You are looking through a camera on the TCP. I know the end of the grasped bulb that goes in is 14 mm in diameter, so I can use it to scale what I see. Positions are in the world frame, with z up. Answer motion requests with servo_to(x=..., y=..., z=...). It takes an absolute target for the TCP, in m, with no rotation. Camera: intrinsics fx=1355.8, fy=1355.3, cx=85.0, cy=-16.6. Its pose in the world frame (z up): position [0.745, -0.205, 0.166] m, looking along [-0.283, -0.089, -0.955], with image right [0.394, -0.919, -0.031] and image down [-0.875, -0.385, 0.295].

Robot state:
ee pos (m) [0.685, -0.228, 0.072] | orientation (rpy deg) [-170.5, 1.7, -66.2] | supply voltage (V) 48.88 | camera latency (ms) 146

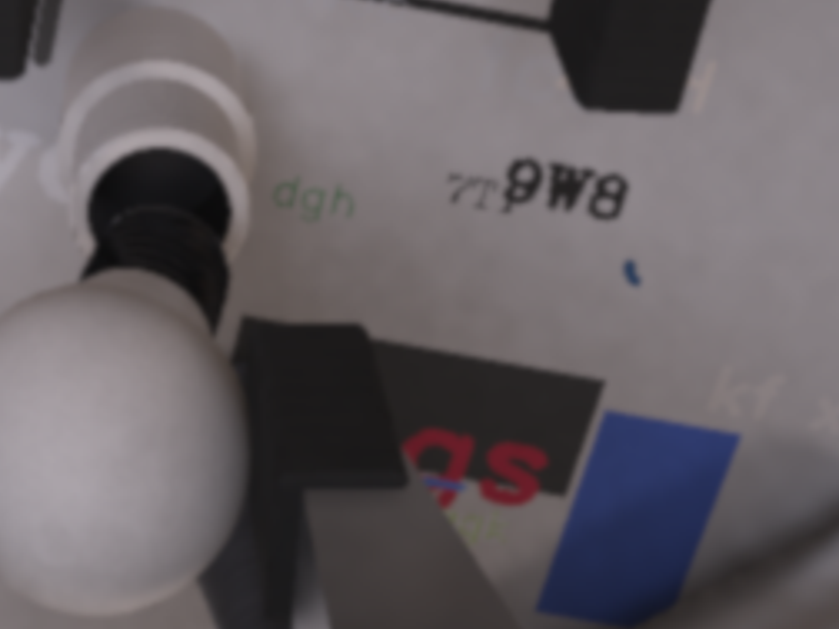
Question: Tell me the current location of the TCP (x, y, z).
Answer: [0.685, -0.228, 0.072]
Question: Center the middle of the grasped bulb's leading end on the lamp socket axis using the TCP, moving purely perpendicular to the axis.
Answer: servo_to(x=0.685, y=-0.228, z=0.072)
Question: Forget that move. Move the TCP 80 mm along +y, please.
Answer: servo_to(x=0.685, y=-0.148, z=0.072)
